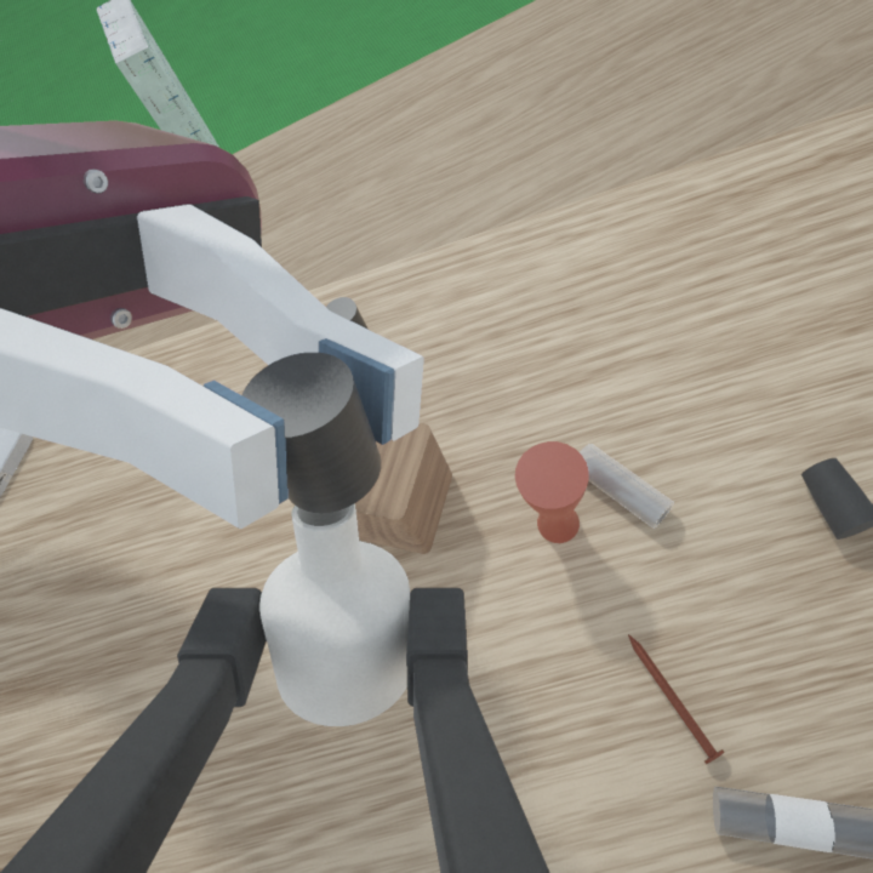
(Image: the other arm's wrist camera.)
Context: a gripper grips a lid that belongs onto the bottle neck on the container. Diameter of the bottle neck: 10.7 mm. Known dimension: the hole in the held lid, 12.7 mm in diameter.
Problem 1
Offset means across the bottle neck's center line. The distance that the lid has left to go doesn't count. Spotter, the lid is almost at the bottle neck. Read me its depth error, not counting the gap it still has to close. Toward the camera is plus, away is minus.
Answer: -1.8 mm

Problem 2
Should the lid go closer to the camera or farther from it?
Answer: Closer

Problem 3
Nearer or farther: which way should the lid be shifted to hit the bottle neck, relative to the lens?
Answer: Nearer

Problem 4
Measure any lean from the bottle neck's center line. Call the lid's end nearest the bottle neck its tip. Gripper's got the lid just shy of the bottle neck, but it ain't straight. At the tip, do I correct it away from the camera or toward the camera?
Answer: Toward

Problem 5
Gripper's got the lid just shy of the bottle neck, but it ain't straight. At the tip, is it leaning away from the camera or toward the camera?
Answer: Away

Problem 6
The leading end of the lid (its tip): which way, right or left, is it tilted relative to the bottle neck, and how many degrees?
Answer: Right, 11°

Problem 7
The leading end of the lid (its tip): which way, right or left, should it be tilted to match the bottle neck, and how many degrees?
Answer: Left, 11°

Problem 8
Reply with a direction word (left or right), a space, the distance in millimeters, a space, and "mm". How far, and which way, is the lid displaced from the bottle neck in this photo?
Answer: right 2.3 mm

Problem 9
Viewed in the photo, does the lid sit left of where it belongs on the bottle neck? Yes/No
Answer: No

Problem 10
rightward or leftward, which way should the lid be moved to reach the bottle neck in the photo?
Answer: leftward
